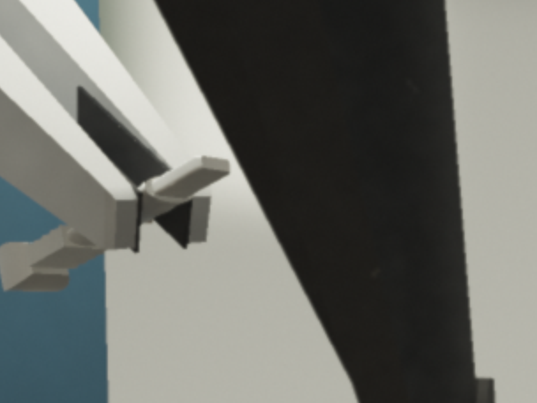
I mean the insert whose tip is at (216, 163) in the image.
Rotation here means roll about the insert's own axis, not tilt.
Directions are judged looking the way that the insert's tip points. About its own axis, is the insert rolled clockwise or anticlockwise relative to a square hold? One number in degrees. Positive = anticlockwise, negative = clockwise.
8.2
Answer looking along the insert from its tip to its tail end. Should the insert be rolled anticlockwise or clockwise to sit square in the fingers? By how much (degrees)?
8.2 deg anticlockwise
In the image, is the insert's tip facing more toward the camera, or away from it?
Toward
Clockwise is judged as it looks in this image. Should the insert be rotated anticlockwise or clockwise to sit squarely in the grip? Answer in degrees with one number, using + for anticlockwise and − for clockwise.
8.2
